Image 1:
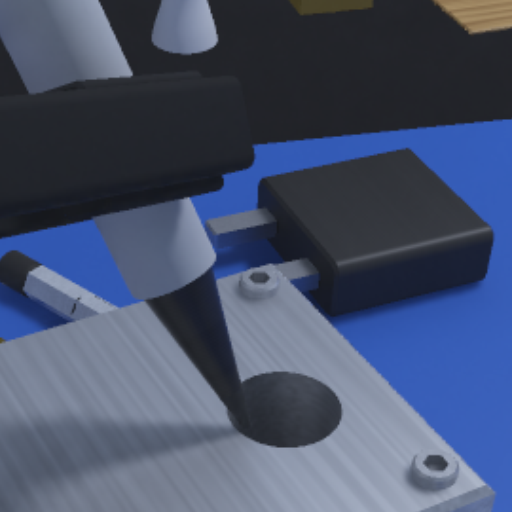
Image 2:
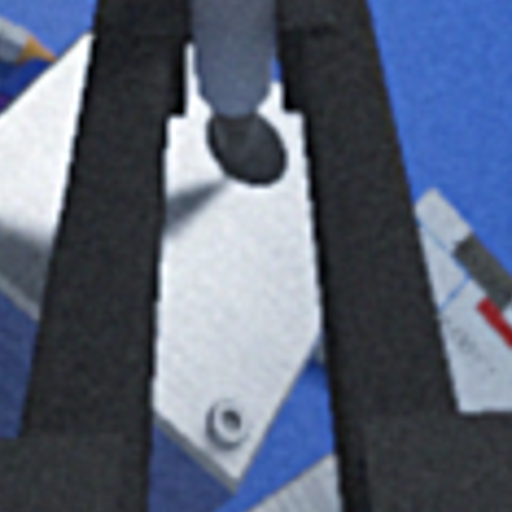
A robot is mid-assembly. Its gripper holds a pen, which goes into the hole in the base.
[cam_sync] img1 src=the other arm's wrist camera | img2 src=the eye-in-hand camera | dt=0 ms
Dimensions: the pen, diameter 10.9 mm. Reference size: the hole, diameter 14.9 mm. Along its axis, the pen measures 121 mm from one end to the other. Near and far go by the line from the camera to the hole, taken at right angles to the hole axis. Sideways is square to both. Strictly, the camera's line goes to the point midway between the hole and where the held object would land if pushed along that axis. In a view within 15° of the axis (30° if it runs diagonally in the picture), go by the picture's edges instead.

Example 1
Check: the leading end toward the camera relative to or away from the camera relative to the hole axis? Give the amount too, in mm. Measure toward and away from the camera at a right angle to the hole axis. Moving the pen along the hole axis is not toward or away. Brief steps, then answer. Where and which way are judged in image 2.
Image 2: leading end at (236, 173), hole at (246, 145)
Image 1: leading end at (247, 426), hole at (284, 408)
Let g be the gap along the axis, d the offset away from image 2's camera, and s the offset to the right in image 2
s ≈ 1.6 mm
In image 2 it looks -4.0 mm out along the axis: 0.71 g + 0.71 d = -4.0
In image 1 it looks -4.5 mm across the axis (right is positive): 0.87 d + 0.5 s = -4.5
Solving: g = 0.5 mm, d = -6.1 mm
Answer: 6.1 mm toward

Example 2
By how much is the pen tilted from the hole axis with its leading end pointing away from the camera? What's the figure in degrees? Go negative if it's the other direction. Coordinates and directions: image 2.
18
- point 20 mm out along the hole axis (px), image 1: (293, 278)
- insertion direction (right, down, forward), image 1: [-0.03, 0.70, 0.71]
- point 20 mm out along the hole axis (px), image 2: (312, 68)
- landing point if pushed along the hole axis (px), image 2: (235, 175)
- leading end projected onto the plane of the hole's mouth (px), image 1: (246, 428)

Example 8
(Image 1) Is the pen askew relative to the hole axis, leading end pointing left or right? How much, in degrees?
26 degrees right

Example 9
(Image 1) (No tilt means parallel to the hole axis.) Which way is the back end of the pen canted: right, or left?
It's canted left.
